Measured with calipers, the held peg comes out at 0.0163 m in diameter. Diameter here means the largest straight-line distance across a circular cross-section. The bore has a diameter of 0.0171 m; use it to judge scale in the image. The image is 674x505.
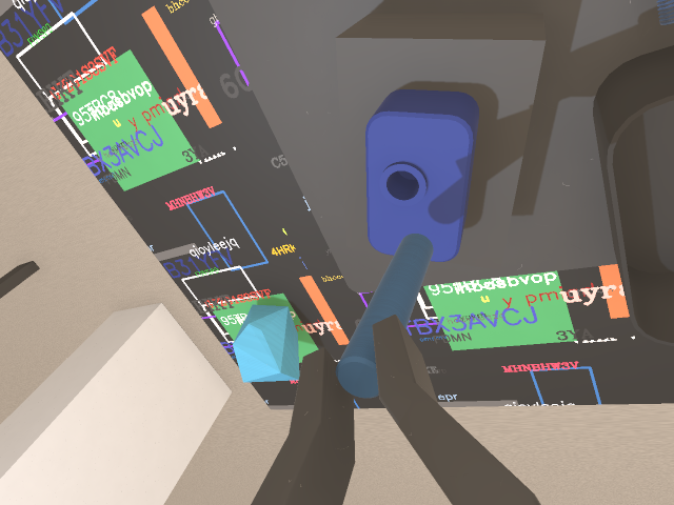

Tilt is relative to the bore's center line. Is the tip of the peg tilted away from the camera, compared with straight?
Yes

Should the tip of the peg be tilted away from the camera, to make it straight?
No

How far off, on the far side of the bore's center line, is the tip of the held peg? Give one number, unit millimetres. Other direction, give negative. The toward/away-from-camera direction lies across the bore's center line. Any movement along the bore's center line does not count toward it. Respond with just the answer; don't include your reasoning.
13
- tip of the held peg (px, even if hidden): [416, 247]
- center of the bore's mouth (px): [402, 185]
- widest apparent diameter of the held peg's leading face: 29 px
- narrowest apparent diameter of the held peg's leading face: 25 px
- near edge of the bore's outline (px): [407, 171]
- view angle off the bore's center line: 30°
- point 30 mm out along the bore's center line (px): [389, 215]
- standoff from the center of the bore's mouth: 29 mm
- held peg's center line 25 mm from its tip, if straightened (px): [406, 279]
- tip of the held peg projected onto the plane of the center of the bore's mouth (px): [426, 217]
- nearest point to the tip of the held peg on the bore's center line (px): [389, 214]
